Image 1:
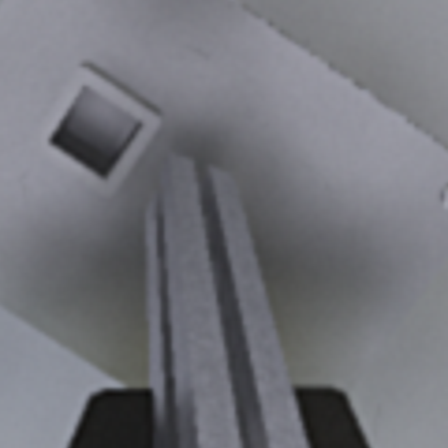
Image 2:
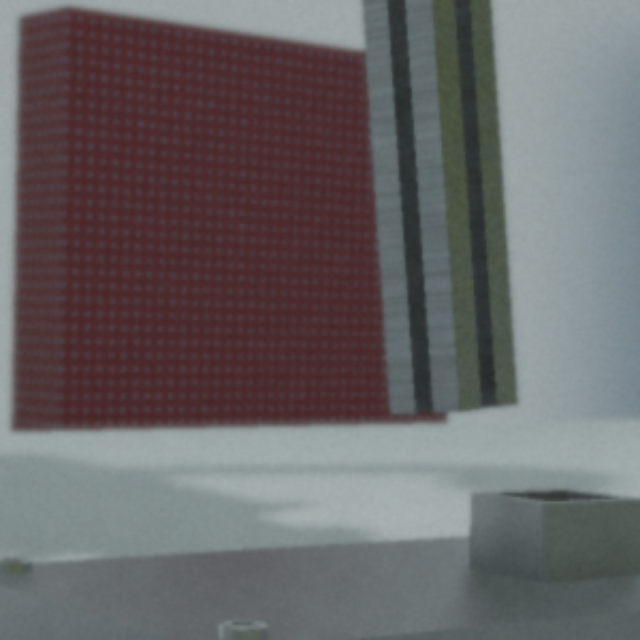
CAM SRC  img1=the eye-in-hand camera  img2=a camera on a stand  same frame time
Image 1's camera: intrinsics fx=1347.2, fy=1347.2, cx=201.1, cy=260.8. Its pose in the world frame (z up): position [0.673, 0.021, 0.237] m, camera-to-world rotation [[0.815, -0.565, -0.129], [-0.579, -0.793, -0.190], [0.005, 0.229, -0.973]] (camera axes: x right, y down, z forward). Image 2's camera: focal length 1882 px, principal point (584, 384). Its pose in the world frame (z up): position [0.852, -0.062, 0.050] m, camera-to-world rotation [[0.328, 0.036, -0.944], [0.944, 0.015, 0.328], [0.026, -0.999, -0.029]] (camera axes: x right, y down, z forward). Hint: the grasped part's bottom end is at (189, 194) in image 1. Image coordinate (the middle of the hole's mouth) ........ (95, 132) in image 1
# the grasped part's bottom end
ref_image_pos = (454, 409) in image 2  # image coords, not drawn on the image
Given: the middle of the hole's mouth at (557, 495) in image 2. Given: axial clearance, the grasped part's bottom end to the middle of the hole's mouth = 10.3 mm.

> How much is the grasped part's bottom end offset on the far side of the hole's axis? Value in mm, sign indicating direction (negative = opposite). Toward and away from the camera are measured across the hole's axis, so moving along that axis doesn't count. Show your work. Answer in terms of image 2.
Tip at (454, 409), hole at (557, 495)
Gap along the axis ≈ 10.3 mm
Pushed straight in, it lands at (452, 502)
Its miss has a component of 9.1 px towards the camera
Scale that way ≈ 0.81 px/mm
Offset = 9.1 / 0.81 = 11.2 mm
Final answer: -11.2

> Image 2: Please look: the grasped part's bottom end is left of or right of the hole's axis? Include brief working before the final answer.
Tip at (454, 409), hole at (557, 495)
Gap along the axis ≈ 10.3 mm
Pushed straight in, it lands at (452, 502)
Its miss has a component of 104.7 px left
Scale that way ≈ 8.83 px/mm
Offset = 104.7 / 8.83 = 11.9 mm
Final answer: left

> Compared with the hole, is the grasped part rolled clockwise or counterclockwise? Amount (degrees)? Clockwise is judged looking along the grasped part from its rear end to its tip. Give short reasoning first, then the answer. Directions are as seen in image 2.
Across its tip, its midline runs from (420, 410) to (489, 408)
Matched to the hole, that would run from (428, 409) to (481, 409)
So it's rolled about 14° counterclockwise
Final answer: 14 degrees counterclockwise
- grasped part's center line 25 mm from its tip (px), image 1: (196, 244)
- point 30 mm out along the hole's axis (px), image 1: (79, 163)
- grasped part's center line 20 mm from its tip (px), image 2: (442, 227)
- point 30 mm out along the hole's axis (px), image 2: (564, 238)
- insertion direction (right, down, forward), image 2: [-0.03, 1.00, 0.03]
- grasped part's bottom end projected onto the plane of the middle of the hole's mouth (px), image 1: (189, 182)

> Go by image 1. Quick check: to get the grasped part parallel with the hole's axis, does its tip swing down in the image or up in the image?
down
